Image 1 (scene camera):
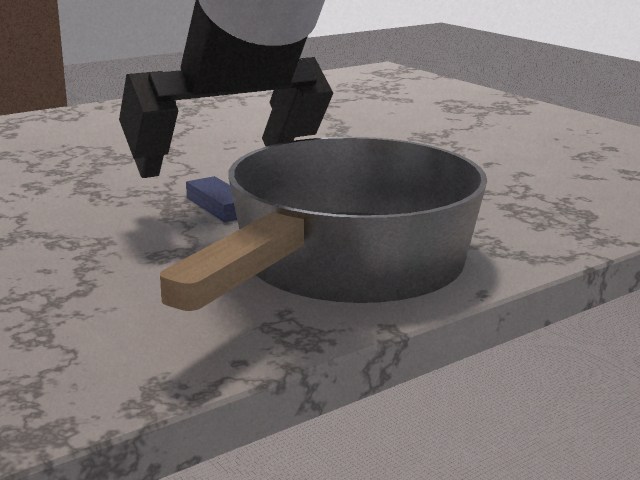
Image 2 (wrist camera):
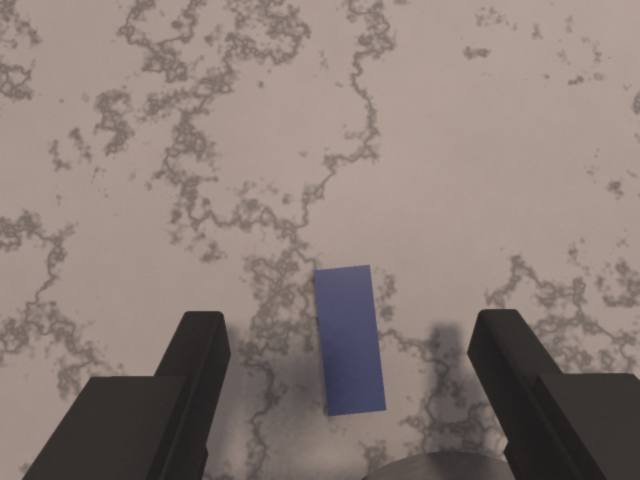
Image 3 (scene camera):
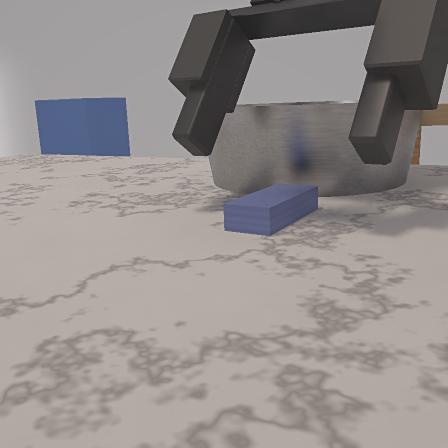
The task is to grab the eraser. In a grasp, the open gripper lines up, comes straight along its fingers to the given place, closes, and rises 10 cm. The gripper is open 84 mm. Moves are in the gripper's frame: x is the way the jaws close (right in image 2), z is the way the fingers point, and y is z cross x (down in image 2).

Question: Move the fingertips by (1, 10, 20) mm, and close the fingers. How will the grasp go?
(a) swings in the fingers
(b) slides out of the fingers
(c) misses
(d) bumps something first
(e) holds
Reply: e

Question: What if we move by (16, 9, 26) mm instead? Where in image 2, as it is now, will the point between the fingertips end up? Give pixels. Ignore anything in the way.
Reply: (382, 302)

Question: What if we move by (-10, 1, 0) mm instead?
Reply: (319, 332)

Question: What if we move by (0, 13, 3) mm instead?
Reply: (347, 350)

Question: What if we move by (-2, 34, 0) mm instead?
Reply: (342, 393)

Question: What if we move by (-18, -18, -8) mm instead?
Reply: (295, 303)

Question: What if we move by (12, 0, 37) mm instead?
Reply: (370, 269)

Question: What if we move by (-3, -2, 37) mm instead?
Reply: (336, 265)
